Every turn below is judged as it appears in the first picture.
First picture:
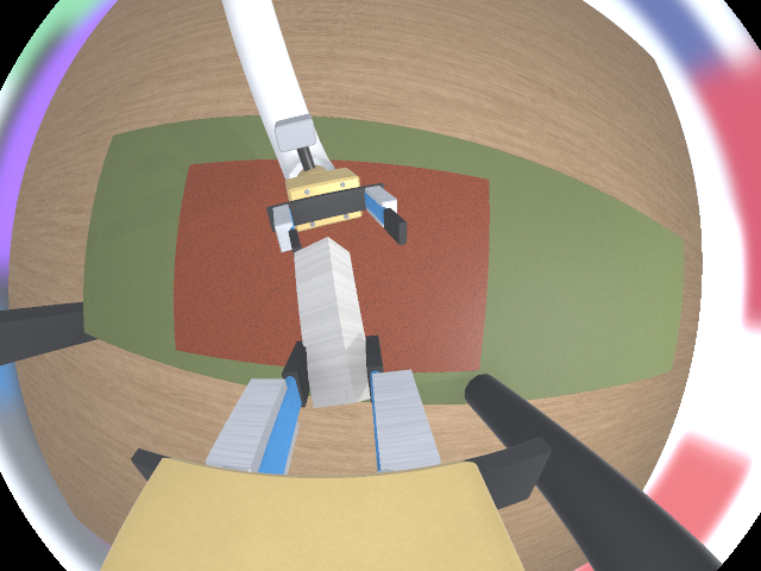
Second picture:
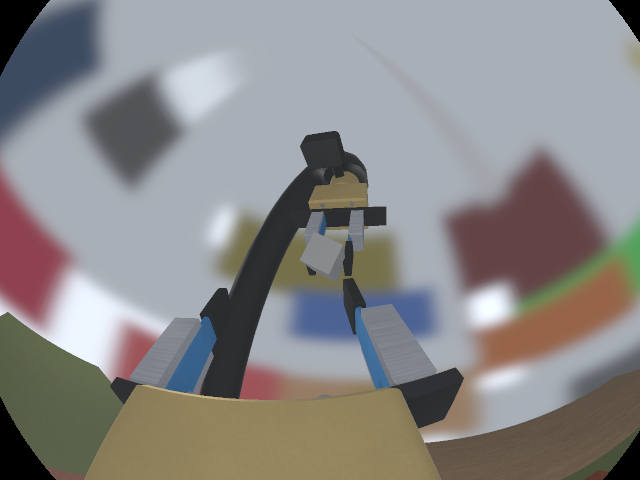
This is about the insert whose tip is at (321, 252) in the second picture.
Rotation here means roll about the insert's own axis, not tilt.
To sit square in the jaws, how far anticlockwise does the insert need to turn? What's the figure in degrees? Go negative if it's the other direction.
-24.5

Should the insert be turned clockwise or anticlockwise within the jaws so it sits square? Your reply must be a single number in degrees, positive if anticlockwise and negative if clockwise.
-24.5

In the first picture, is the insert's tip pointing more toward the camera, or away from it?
away

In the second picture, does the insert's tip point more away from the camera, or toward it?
toward
